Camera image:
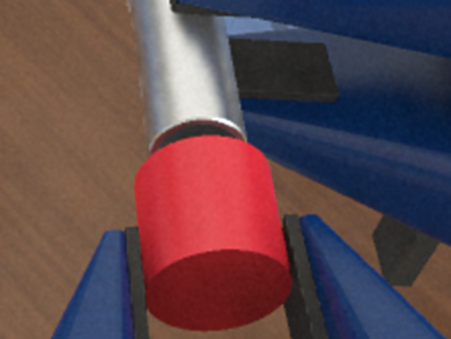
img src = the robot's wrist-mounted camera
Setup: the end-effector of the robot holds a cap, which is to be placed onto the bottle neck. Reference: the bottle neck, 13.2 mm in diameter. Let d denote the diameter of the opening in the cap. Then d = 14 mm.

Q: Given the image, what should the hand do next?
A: It's lined up and straight, so guide it straight on.
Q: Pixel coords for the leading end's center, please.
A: (201, 180)
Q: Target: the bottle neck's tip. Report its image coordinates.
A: (197, 152)
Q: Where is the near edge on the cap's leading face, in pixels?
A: (195, 135)
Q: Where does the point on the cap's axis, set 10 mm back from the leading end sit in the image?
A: (210, 242)
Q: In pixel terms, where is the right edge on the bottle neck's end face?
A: (247, 145)
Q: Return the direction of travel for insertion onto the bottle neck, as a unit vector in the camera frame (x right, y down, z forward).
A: [-0.07, -0.81, 0.59]
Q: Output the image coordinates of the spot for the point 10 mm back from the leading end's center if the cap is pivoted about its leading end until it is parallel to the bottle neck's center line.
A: (210, 242)
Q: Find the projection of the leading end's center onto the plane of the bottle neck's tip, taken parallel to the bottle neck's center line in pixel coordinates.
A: (197, 153)
